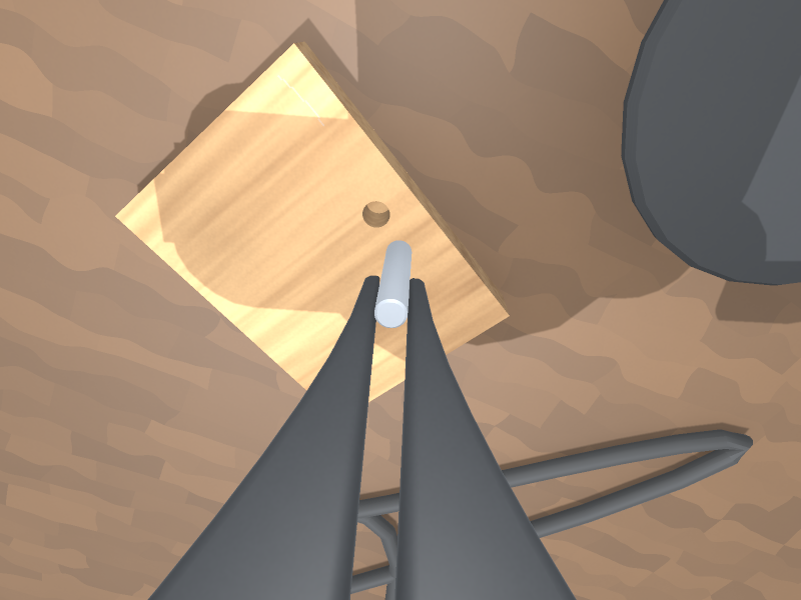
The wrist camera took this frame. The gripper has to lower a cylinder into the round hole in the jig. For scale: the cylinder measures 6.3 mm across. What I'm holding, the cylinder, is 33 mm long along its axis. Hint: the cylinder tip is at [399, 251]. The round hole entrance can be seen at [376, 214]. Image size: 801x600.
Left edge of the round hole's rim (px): [362, 212]
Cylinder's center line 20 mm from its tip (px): [394, 286]
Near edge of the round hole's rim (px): [377, 201]
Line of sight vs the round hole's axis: 20°
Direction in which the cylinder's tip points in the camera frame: [0.04, -0.45, 0.89]
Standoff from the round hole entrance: 0.9 mm
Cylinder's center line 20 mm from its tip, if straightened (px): [396, 289]
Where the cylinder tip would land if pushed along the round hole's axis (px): [399, 250]
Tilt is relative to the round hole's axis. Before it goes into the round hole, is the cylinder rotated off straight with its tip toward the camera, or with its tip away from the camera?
It's rotated with its tip away from the camera.
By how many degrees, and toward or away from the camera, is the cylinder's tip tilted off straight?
2 degrees, away from the camera.
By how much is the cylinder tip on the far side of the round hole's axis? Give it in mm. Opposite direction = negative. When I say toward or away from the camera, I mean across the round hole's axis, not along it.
8.4
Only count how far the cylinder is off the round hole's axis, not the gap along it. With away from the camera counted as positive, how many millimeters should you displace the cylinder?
-8.4 mm
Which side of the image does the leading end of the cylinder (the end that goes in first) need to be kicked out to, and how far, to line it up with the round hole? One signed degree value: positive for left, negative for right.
2°
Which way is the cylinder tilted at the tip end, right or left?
Right
